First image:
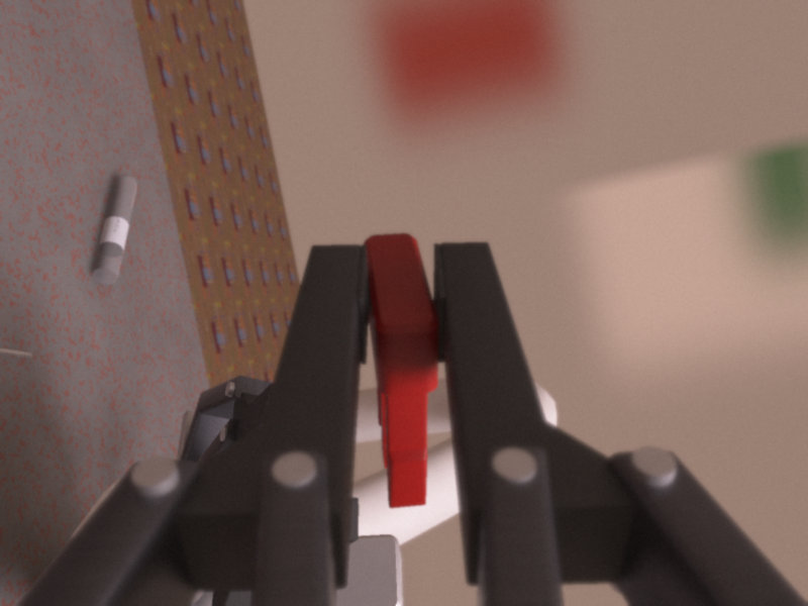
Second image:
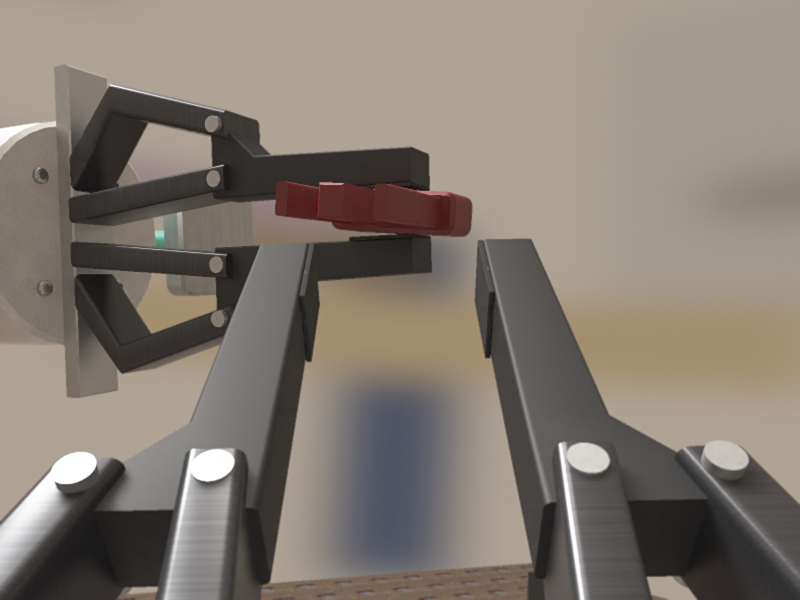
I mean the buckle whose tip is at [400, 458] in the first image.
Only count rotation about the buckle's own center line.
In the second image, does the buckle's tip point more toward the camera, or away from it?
Toward

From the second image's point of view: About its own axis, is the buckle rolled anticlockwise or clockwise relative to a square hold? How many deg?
Clockwise, 6 degrees

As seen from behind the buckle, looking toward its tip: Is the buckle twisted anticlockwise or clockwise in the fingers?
Anticlockwise

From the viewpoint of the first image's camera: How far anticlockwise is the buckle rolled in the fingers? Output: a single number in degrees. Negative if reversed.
6
